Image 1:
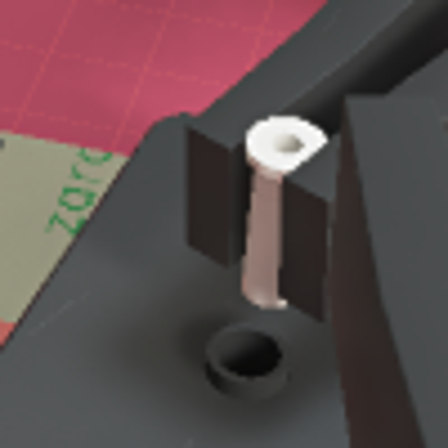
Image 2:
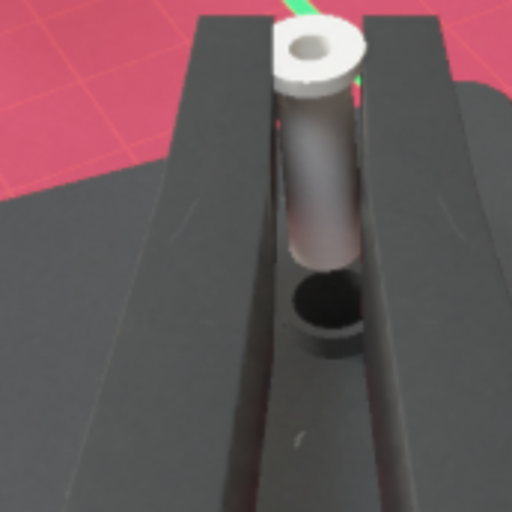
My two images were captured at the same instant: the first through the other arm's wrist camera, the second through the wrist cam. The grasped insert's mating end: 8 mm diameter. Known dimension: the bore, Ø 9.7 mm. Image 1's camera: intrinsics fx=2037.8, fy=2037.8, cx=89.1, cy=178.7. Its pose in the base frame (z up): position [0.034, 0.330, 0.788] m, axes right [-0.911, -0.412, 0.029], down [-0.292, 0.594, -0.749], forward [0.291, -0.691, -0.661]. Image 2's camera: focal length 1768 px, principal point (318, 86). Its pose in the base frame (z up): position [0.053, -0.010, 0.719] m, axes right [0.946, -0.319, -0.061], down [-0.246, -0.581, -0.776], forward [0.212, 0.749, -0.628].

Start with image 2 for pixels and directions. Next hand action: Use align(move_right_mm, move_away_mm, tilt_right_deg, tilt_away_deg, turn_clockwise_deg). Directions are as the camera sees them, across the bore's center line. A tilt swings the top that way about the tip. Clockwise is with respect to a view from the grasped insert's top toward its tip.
align(0.4, 3.0, 0, 0, 0)
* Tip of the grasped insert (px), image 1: (269, 288)
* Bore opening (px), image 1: (248, 353)
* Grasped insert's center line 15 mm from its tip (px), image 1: (279, 211)
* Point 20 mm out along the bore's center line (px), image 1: (259, 254)
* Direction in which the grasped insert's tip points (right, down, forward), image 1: [-0.03, 0.75, 0.66]
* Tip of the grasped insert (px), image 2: (326, 244)
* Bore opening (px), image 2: (334, 298)
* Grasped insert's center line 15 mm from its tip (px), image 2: (317, 140)
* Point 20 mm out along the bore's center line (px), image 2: (324, 168)
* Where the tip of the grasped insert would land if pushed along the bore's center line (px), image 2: (332, 317)
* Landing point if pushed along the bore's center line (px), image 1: (262, 343)
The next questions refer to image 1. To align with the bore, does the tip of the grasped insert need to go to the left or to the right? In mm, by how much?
Left, 2 mm
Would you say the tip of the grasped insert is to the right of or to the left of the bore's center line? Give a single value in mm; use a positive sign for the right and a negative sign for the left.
+2
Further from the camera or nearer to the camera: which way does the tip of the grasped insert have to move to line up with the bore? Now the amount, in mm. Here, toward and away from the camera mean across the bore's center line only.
Nearer, 2 mm
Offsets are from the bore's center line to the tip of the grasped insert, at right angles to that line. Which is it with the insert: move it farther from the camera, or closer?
Move it closer to the camera, 2 mm.
